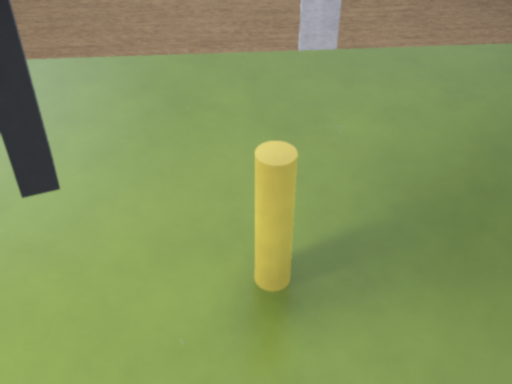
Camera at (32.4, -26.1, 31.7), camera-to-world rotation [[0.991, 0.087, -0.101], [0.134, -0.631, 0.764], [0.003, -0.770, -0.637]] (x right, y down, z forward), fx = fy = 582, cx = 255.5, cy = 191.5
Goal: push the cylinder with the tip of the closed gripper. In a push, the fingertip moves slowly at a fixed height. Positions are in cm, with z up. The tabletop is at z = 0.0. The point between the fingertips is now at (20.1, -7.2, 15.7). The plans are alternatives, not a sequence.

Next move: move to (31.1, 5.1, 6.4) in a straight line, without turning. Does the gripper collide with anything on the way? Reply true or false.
true

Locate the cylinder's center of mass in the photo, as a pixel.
(274, 221)

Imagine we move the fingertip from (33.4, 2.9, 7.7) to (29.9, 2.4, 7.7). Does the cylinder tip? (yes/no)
yes

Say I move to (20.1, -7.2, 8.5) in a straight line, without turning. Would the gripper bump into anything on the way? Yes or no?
No

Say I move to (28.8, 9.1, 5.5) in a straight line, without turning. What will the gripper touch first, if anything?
Nothing

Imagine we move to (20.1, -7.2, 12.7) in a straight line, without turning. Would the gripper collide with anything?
No.
